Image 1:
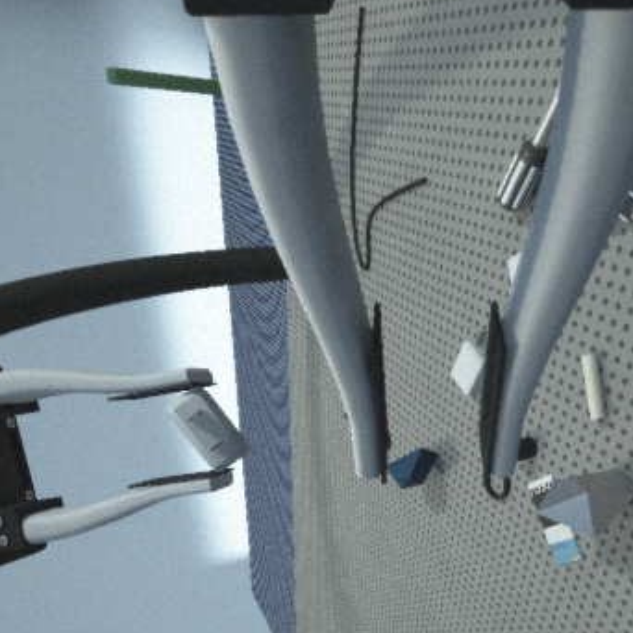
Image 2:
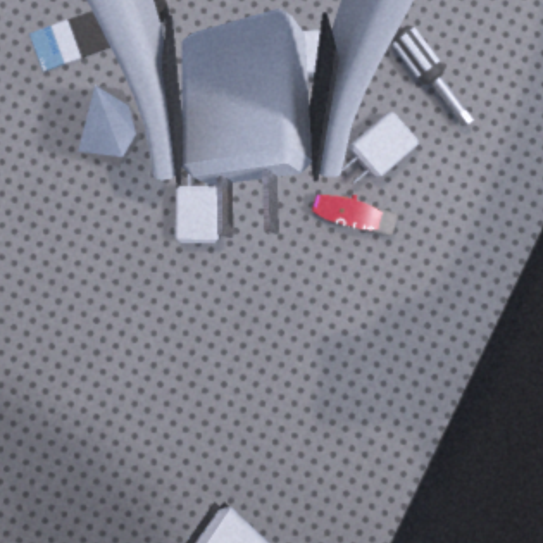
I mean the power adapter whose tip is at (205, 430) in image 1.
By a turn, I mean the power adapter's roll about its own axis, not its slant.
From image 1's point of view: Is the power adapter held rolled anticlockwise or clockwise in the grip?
Anticlockwise
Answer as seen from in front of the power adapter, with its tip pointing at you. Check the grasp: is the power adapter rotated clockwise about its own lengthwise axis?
No
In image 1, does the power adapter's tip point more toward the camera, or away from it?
Toward
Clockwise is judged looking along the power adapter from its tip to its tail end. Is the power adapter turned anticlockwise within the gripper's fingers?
Yes
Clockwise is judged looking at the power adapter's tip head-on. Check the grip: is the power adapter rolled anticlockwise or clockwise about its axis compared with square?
Anticlockwise
